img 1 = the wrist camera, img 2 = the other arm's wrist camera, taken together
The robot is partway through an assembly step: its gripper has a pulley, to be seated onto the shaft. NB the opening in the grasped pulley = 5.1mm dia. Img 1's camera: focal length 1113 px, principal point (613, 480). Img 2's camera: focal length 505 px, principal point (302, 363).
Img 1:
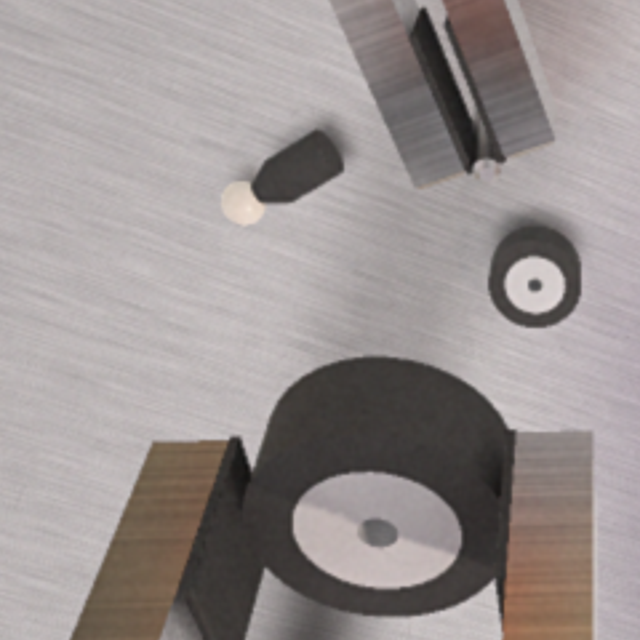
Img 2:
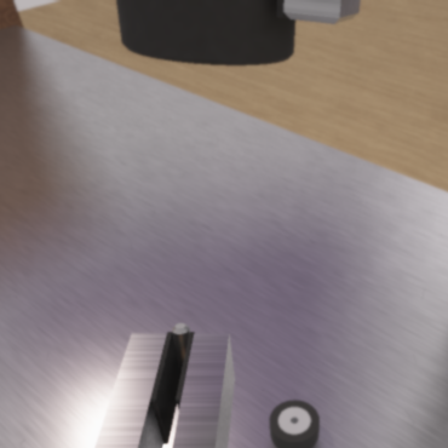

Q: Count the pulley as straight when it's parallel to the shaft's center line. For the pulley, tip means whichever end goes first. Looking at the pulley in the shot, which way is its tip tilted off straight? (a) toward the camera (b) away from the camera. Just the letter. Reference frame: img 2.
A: b
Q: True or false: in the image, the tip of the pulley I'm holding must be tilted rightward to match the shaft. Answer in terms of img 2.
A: True
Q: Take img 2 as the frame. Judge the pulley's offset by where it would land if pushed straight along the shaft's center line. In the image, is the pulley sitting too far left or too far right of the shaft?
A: Right
